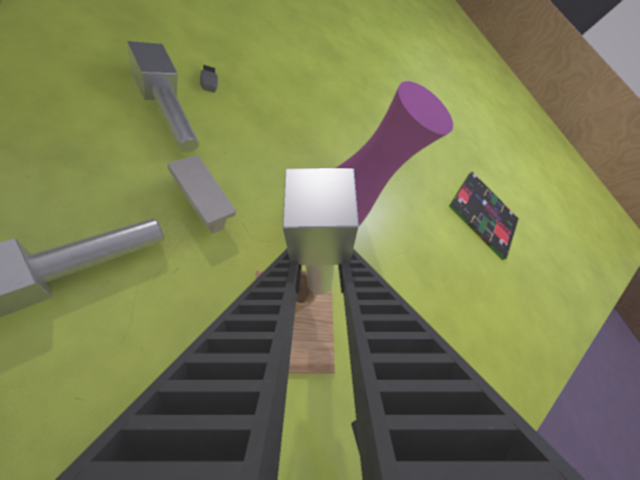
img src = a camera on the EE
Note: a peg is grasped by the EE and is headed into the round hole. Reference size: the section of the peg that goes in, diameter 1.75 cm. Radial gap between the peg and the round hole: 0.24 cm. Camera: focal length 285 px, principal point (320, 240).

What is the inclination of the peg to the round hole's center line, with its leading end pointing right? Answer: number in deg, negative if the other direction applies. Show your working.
Leading end at (320, 283)
50 mm back along its center line: (320, 253)
If it were straight, that would be at (357, 256)
The difference has a component of 34.1 px left
At about 1.62 px/mm, that's 34.1 / 1.62 = 21.0 mm
Its back end leans asin(21.0 / 50) = 25° that way, so its leading end points right
Final answer: +25
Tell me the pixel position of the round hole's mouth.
(301, 287)
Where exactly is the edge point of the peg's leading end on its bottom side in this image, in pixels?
(320, 293)
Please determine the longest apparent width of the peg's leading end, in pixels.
21
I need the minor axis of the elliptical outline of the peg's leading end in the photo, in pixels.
20
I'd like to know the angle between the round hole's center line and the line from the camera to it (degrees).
28
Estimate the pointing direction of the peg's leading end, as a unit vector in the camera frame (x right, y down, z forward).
[0.00, 0.46, 0.89]
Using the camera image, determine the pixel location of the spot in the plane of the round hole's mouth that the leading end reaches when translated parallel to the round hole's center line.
(313, 288)
